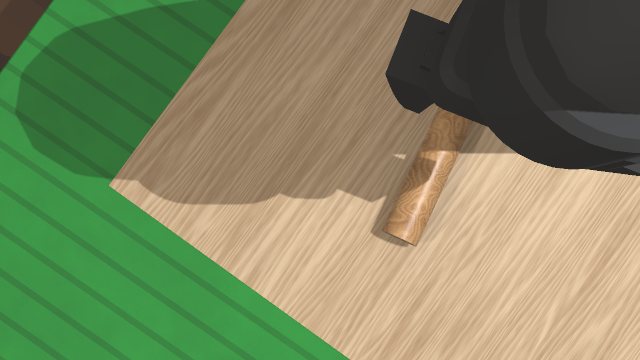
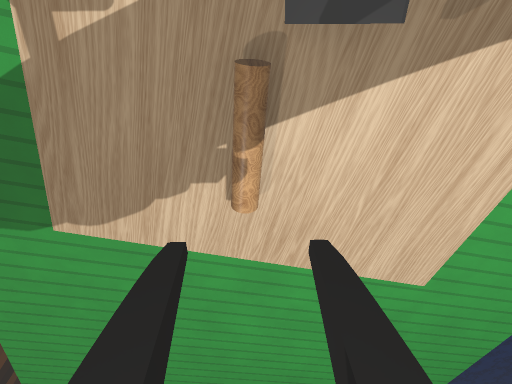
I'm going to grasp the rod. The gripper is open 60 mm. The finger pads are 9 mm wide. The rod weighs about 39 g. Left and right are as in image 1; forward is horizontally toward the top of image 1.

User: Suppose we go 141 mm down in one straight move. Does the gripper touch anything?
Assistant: Yes
